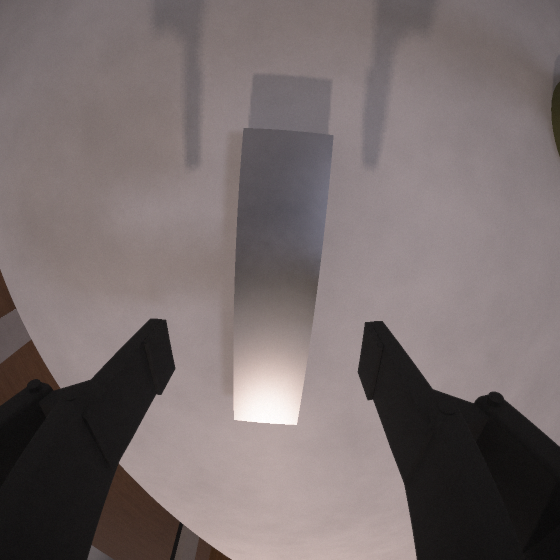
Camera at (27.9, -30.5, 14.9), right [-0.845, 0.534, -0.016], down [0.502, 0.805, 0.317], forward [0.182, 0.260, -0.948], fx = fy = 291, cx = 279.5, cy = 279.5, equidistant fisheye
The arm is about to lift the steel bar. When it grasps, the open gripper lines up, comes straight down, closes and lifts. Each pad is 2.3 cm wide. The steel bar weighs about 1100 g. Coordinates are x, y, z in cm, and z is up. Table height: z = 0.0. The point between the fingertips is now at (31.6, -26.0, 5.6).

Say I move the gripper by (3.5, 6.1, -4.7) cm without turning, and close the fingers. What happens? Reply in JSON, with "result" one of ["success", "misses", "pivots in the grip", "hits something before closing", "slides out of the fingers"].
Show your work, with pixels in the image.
Open fingertips: (218, 399) and (333, 401)
Their height above the table: 0.9 cm
Way in: clear.
The fingers overlap it by 1.4 cm from their tips.
Width at the pads: 3.8 cm
Once gripped, the pads press on it head-on.
Weight: about 1100 g
Center of mass: (275, 296), 7.4 cm horizontally from the middle of where it's gripped
That's more twist than the pads can resist.
Answer: {"result": "pivots in the grip"}

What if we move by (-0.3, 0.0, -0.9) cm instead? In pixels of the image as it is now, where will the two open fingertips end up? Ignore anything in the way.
(184, 330) and (362, 332)

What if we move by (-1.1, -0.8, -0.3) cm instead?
(181, 313) and (377, 315)

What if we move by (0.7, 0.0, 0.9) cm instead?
(151, 364) and (348, 370)

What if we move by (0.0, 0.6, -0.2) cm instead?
(182, 353) and (365, 355)

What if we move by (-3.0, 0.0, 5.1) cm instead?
(189, 409) and (504, 390)

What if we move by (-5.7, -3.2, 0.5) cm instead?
(241, 189) and (463, 200)

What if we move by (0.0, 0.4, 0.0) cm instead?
(177, 351) and (364, 354)

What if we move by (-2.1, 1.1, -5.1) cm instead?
(246, 294) and (381, 294)
